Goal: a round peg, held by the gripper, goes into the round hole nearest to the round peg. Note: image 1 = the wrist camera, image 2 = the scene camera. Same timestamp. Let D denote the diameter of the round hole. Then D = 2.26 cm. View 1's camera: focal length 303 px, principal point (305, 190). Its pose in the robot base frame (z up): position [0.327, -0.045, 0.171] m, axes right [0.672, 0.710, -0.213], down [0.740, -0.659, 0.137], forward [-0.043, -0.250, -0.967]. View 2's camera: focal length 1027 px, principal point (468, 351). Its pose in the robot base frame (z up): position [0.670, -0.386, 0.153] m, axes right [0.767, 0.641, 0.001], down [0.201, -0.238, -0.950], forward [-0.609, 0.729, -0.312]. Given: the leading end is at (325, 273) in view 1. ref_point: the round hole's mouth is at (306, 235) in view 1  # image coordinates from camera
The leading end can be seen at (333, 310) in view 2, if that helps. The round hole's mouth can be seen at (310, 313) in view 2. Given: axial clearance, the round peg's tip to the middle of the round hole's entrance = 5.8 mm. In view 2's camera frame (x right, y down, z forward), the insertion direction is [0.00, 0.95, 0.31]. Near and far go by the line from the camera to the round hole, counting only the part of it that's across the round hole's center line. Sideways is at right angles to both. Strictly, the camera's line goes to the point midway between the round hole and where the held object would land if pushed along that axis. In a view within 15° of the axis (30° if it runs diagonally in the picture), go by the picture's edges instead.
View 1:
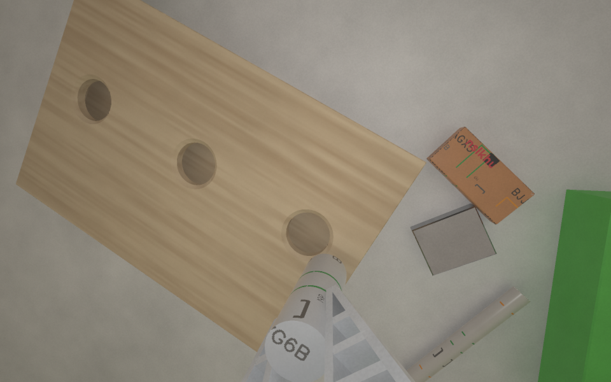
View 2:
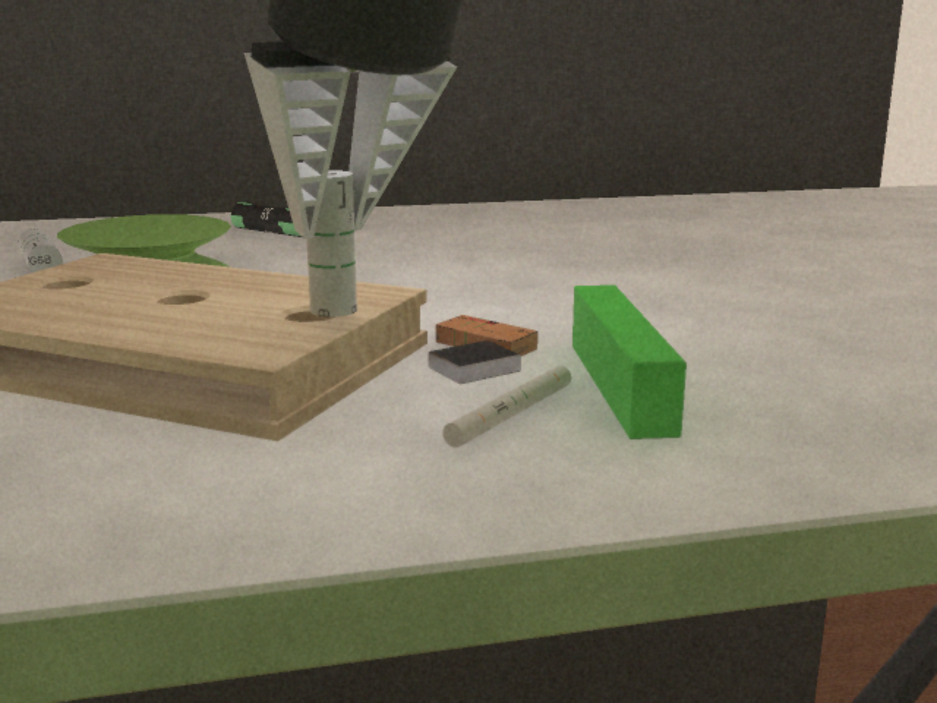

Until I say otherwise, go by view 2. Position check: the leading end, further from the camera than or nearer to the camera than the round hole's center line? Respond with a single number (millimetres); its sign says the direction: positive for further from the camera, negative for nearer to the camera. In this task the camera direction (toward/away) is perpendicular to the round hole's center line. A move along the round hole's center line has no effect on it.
-17
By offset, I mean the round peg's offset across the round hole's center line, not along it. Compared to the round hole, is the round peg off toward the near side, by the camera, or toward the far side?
Toward the near side, 17 mm.
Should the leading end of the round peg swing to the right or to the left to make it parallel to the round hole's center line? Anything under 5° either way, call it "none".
none
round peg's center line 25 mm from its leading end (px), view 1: (316, 298)
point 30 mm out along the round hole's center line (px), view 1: (291, 256)
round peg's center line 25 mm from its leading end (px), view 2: (331, 252)
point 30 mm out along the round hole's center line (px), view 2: (307, 246)
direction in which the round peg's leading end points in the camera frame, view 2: [0.00, 0.95, 0.31]
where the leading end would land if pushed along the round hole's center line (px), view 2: (334, 323)
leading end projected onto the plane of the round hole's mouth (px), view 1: (327, 269)
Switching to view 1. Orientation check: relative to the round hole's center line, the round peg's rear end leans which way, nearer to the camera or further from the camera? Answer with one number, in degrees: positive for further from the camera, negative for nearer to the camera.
0.0
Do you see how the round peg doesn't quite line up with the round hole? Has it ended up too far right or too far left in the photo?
It's ended up too far right.
